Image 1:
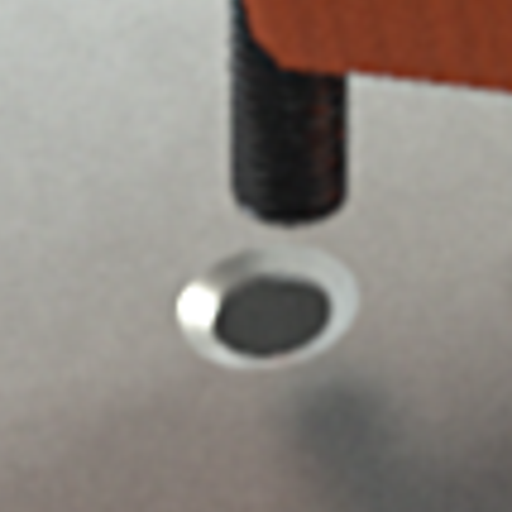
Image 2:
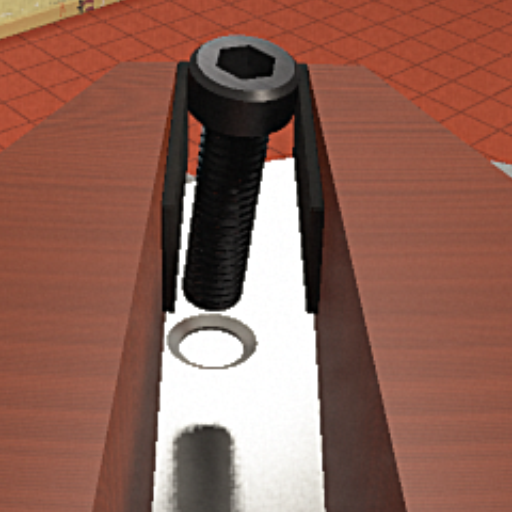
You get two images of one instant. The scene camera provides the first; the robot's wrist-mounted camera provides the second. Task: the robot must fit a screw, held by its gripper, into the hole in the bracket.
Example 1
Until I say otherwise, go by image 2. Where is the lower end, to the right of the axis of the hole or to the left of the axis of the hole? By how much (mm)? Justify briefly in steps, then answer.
Lower end at (211, 291), hole at (211, 340)
Gap along the axis ≈ 10.4 mm
Pushed straight in, it lands at (209, 354)
Its miss has a component of 2.1 px to the left
Scale that way ≈ 7.62 px/mm
Offset = 2.1 / 7.62 = 0.3 mm
=> left, 0.3 mm
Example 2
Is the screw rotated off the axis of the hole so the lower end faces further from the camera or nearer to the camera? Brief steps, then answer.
Lower end at (211, 291)
30 mm back along its center line: (240, 101)
If it were straight, that would be at (220, 81)
The difference has a component of 16.4 px nearer to the camera
At about 4.05 px/mm, that's 16.4 / 4.05 = 4.0 mm
Its upper end leans asin(4.0 / 30) = 8° that way, so its lower end points further from the camera
=> further
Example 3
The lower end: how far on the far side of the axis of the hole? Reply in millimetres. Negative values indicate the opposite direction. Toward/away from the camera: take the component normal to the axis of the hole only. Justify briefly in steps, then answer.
Image 2: lower end at (211, 291), hole at (211, 340)
Image 1: lower end at (290, 194), hole at (269, 305)
Let g be the gap along the axis, d the offset away from image 2's camera, and s the offset to the right in image 2
s ≈ -0.3 mm
In image 2 it looks 6.2 mm out along the axis: 0.78 g + 0.63 d = 6.2
In image 1 it looks 2.8 mm across the axis (right is positive): -0.99 d + 0.14 s = 2.8
Solving: g = 10.3 mm, d = -2.9 mm
=> -2.9
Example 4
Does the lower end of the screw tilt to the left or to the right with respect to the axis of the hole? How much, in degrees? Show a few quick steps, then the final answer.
Lower end at (211, 291)
30 mm back along its center line: (240, 101)
If it were straight, that would be at (220, 81)
The difference has a component of 20.4 px to the right
At about 8.86 px/mm, that's 20.4 / 8.86 = 2.3 mm
Its upper end leans asin(2.3 / 30) = 4° that way, so its lower end points to the left
=> left, 4°
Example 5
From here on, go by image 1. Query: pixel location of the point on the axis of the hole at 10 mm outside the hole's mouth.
(247, 200)
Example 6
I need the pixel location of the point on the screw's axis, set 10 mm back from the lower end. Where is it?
(289, 74)
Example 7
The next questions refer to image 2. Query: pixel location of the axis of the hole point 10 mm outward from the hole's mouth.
(214, 281)
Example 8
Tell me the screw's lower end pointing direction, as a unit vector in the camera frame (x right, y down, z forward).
[-0.11, 0.87, 0.47]
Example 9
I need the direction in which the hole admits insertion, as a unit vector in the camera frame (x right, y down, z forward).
[-0.04, 0.94, 0.35]
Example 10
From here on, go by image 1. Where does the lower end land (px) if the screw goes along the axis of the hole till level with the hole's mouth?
(311, 303)
